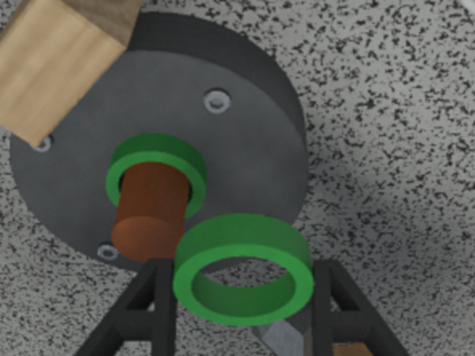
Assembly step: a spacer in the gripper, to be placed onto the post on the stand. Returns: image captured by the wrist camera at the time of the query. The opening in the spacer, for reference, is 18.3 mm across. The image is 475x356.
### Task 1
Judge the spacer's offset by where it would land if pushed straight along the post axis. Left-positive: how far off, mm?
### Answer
-19.5 mm
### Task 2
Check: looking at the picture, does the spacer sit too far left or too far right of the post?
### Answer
Too far right
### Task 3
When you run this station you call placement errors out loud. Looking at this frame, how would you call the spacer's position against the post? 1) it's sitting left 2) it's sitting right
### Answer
2
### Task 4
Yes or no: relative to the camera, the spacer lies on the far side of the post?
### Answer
No
